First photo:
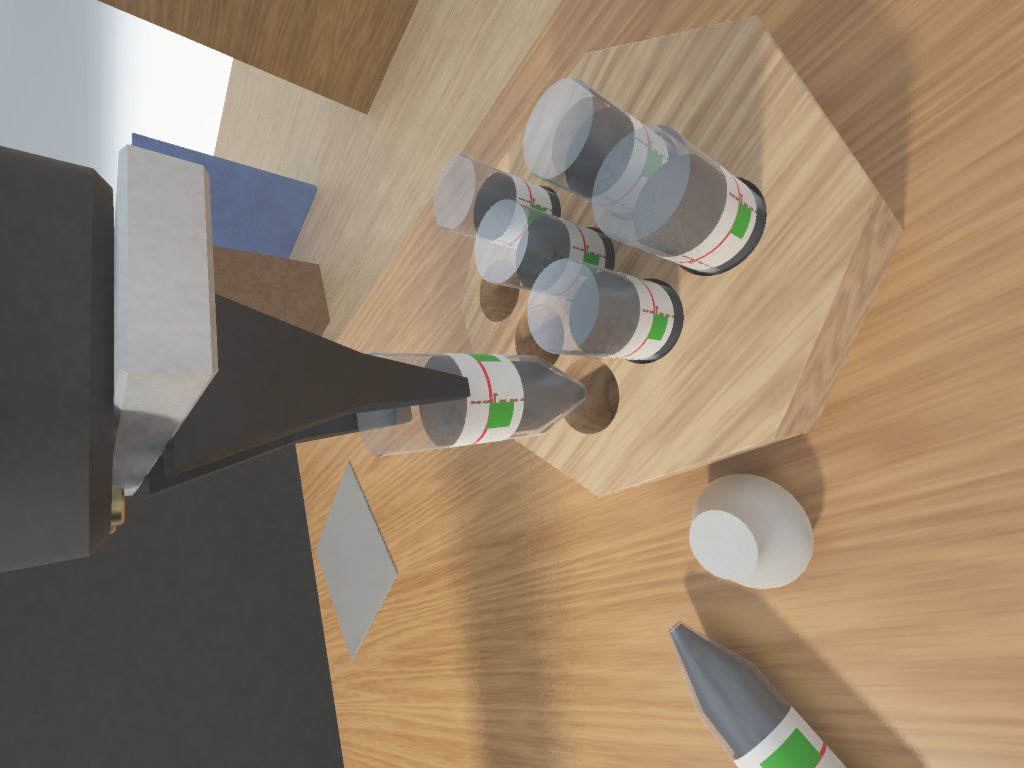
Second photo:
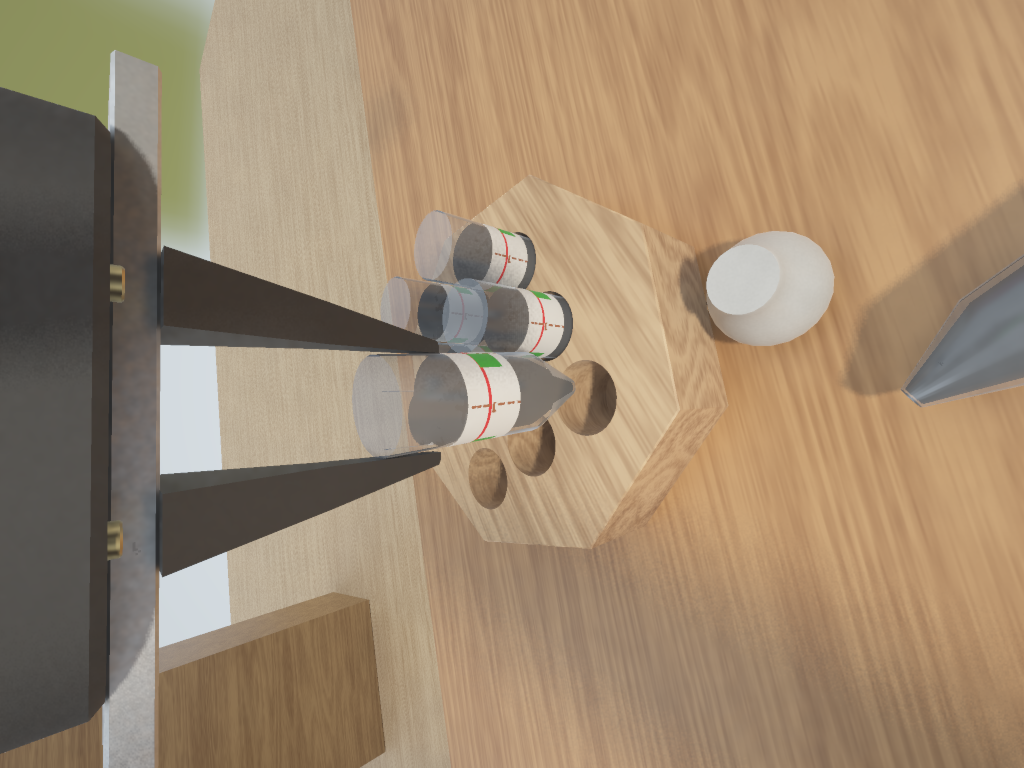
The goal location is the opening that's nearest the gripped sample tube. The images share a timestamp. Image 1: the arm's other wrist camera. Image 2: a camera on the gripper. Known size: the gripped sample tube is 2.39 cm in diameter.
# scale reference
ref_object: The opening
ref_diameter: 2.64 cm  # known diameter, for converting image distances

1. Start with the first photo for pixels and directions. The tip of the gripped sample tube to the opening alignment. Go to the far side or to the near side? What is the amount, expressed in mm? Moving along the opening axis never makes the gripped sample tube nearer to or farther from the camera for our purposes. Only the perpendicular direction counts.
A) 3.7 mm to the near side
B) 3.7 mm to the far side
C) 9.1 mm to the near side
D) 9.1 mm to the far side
B
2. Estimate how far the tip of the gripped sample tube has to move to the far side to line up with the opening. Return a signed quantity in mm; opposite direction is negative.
3.7
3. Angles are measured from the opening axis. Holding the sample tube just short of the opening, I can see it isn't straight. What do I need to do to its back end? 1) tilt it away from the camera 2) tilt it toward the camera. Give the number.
2
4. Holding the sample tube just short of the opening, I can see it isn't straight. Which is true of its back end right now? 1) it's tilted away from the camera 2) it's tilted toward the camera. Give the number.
1
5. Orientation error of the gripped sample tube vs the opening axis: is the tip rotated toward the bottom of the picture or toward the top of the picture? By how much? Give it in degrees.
up, 1°
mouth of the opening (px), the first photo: [586, 396]
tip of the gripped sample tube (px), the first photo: [580, 392]
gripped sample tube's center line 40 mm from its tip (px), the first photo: [480, 398]
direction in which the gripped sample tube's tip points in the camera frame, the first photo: [0.77, -0.02, 0.63]
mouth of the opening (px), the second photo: [584, 397]
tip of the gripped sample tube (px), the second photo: [568, 386]
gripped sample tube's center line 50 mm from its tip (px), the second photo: [446, 399]
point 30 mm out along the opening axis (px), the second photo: [522, 400]
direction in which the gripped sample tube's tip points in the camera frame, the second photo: [0.72, -0.06, 0.69]
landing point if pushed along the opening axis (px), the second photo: [583, 386]
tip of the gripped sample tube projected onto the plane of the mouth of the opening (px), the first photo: [595, 392]
